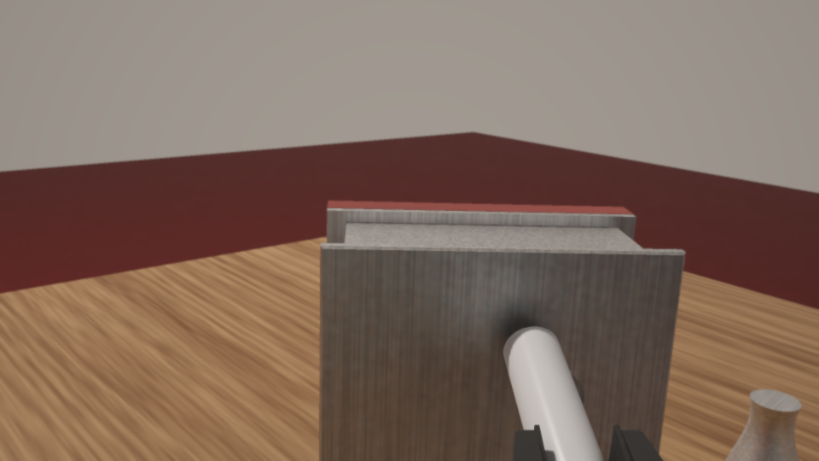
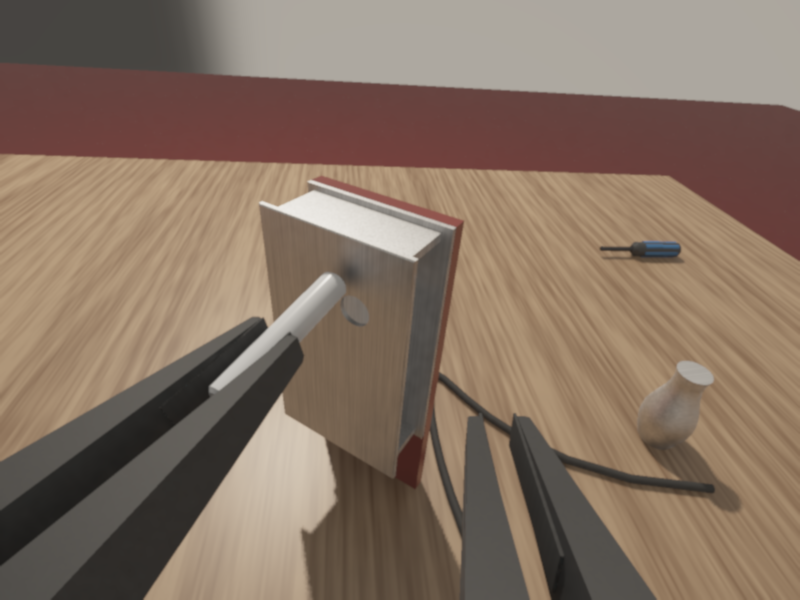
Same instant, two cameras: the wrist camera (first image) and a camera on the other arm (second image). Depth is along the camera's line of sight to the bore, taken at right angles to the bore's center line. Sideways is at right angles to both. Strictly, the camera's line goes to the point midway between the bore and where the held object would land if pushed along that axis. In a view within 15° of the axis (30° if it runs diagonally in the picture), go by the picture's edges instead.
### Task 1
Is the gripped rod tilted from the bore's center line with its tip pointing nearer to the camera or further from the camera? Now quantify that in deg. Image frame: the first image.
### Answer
nearer, 11°

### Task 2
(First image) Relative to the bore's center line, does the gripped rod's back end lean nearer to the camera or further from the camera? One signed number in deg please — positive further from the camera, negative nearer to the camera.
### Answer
11

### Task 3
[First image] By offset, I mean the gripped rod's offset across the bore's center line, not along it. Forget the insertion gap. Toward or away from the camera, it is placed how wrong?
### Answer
Too much toward the camera

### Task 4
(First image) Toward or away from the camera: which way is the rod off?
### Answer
Toward the camera

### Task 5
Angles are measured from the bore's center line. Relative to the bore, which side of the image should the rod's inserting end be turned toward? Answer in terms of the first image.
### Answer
Left

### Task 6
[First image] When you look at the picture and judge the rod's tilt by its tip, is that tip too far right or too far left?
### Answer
The tip is too far right.
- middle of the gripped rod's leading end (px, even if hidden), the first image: [530, 346]
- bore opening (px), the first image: [550, 400]
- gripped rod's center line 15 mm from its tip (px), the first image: [551, 410]
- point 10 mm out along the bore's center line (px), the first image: [566, 432]
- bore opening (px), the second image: [354, 311]
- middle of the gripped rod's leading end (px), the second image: [336, 281]
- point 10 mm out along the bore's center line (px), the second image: [334, 327]
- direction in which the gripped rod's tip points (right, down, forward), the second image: [0.52, -0.64, 0.57]
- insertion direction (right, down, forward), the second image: [0.52, -0.47, 0.71]
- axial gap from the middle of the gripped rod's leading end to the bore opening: 3 mm
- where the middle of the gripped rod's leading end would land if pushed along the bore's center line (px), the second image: [341, 277]
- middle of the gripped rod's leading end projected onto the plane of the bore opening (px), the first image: [526, 339]

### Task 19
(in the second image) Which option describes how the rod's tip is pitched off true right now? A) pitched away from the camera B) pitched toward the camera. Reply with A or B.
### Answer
B
